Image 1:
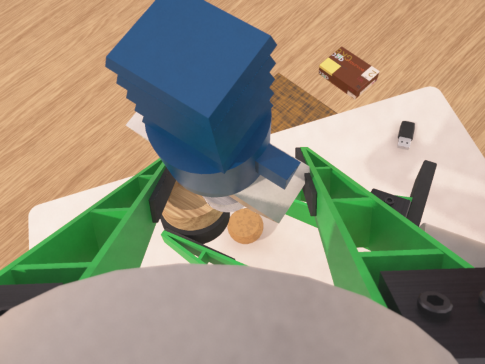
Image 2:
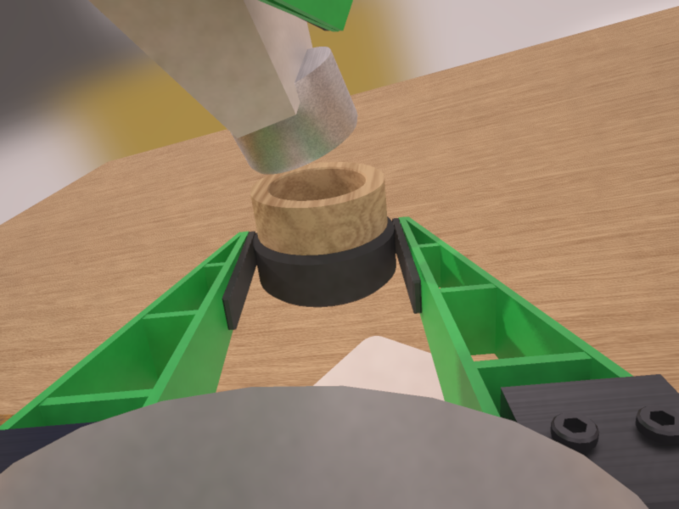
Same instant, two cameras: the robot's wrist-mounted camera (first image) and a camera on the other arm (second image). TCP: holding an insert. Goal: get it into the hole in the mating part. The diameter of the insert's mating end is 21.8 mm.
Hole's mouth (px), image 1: (190, 188)
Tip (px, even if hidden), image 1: (228, 186)
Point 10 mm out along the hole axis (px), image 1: (187, 174)
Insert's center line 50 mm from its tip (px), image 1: (213, 134)
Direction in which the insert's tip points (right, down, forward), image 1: [0.05, 0.30, 0.95]
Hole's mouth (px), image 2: (317, 182)
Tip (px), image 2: (304, 142)
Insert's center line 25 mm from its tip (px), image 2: (237, 5)
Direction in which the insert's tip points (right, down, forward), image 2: [0.39, 0.76, 0.52]
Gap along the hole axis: 14.7 mm
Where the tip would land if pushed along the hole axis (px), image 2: (314, 216)
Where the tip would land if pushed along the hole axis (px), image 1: (229, 206)
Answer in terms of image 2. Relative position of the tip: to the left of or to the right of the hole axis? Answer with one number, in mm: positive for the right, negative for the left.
-1.5
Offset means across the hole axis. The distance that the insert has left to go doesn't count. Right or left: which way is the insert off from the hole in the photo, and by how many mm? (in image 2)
Left, 1.5 mm
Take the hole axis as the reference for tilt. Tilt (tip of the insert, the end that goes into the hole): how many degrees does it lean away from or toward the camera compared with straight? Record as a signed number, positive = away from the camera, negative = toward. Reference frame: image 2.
6.3°
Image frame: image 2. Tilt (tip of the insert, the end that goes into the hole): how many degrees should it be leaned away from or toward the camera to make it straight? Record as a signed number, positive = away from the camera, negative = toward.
-6.3°
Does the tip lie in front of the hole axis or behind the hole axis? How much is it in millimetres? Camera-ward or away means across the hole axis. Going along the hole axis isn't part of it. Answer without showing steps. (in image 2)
In front, 20.3 mm
